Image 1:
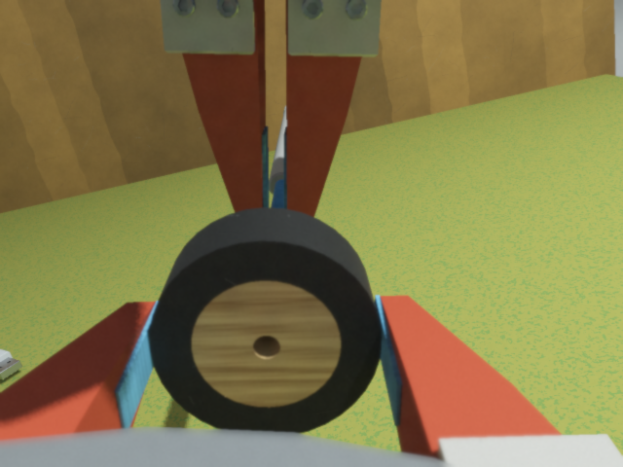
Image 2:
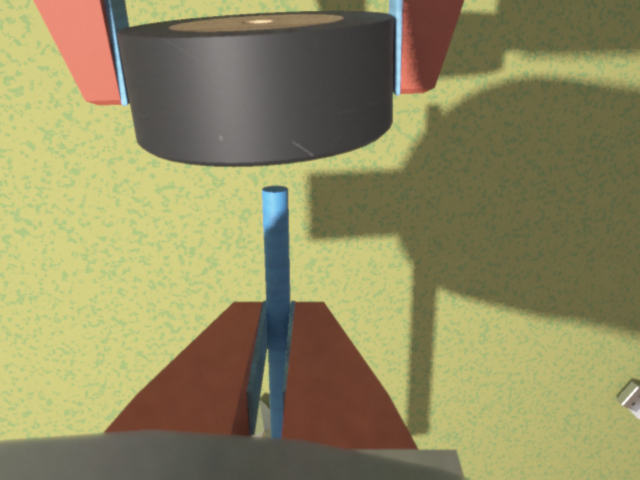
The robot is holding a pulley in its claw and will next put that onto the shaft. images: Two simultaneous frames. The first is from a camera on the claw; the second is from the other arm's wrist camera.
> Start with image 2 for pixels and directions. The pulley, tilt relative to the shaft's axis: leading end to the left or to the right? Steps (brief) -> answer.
Leading end at (266, 129)
10 mm back along its center line: (260, 59)
If it were straight, that would be at (264, 59)
The difference has a component of 3.7 px to the left
At about 7.15 px/mm, that's 3.7 / 7.15 = 0.5 mm
Its tail end leans asin(0.5 / 10) = 3° that way, so its leading end points to the right
So: right
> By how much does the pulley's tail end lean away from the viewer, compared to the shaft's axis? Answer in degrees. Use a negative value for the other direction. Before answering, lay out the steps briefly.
Leading end at (266, 129)
10 mm back along its center line: (260, 59)
If it were straight, that would be at (264, 59)
The difference has a component of 0.3 px toward the viewer
At about 0.51 px/mm, that's 0.3 / 0.51 = 0.6 mm
Its tail end leans asin(0.6 / 10) = 3° that way, so its leading end points away from the viewer
So: -3
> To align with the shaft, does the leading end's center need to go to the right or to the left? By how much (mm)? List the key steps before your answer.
Leading end at (266, 129), shaft at (275, 189)
Gap along the axis ≈ 9.0 mm
Pushed straight on, it lands at (268, 188)
Its miss has a component of 6.7 px to the left
Scale that way ≈ 6.57 px/mm
Offset = 6.7 / 6.57 = 1.0 mm
So: right, 1.0 mm
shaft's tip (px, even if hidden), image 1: (268, 275)
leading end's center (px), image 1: (269, 300)
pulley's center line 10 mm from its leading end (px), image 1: (267, 330)
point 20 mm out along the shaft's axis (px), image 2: (271, 51)
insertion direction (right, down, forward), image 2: [0.00, 0.93, 0.36]
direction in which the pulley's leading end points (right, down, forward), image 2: [0.05, 0.91, 0.42]
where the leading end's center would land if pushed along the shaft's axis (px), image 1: (273, 275)
